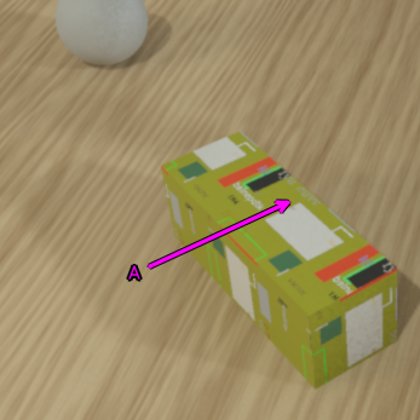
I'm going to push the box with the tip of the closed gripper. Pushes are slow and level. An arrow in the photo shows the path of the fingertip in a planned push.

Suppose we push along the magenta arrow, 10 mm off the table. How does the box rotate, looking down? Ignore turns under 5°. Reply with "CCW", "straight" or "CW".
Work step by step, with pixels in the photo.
The push goes from (149, 266) to (287, 202).
In the photo, it goes mostly right.
The center of mass is at (275, 250). Projected to the push's height, it's at (276, 266).
The push's line passes above the center of mass.
Pushing right, above the center of mass, turns it clockwise.
Answer: CW
